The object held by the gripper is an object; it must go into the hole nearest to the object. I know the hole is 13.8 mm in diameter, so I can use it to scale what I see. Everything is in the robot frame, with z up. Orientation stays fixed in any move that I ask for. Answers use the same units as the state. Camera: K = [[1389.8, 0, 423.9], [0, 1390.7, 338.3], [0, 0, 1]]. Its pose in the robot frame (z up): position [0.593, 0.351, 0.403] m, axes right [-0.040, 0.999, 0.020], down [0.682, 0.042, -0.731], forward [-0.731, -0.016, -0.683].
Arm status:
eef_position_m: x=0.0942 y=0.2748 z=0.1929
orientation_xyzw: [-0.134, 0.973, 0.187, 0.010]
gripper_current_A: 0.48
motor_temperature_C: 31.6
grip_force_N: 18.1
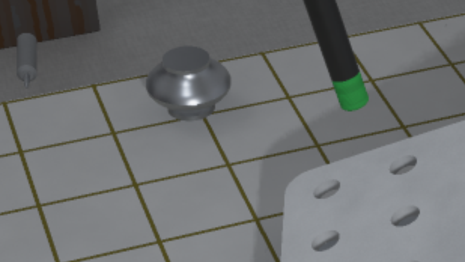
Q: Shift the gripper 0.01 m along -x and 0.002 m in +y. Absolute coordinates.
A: x=0.0842 y=0.2768 z=0.1929
